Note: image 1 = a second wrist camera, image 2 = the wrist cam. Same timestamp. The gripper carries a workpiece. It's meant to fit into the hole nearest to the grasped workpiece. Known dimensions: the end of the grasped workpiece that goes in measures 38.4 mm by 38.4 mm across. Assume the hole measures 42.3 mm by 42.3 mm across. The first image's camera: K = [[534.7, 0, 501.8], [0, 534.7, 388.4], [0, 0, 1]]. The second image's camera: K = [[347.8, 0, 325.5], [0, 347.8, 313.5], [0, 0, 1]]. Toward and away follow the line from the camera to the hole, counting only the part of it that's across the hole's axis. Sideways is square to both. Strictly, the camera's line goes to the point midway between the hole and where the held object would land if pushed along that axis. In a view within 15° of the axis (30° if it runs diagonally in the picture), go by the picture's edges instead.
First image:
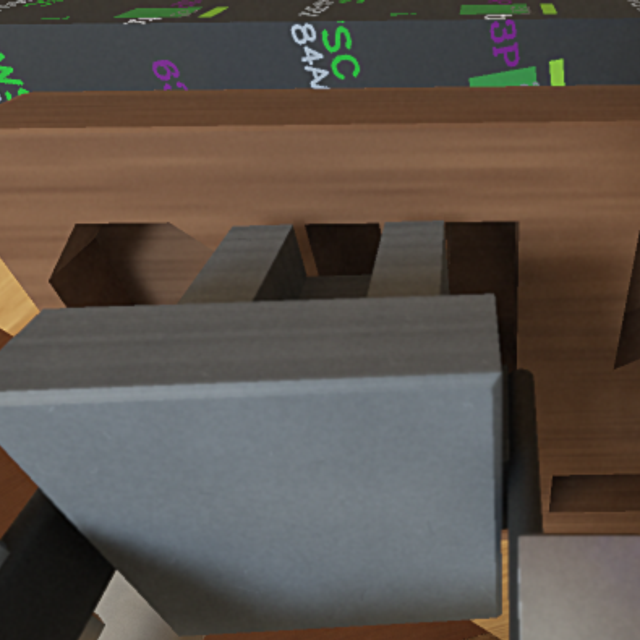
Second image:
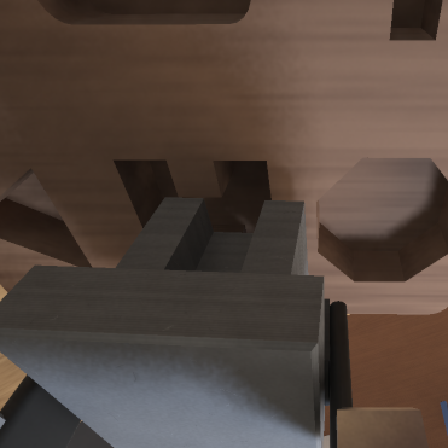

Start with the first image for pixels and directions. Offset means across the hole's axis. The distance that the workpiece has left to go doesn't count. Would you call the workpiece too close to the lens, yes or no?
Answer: Yes

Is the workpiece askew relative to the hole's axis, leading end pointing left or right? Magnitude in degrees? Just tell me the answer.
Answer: left, 1°

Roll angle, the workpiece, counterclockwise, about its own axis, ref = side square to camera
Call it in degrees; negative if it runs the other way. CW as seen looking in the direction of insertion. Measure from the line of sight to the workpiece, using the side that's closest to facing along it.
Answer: 22

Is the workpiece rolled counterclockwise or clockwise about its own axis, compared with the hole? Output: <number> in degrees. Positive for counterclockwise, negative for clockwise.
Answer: 0

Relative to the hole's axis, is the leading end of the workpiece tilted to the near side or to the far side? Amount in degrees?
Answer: far side, 3°

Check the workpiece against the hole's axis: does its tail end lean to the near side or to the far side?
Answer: near side
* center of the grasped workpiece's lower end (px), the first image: [358, 311]
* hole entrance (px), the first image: [423, 310]
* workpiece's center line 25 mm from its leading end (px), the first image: [337, 391]
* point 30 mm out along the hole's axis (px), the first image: [409, 406]
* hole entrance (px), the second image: [208, 227]
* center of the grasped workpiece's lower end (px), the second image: [246, 255]
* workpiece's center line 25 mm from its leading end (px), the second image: [226, 314]
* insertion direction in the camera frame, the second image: [0.02, -0.72, 0.69]
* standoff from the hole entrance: 7 mm
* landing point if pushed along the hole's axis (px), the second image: [250, 242]
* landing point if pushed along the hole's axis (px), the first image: [363, 291]
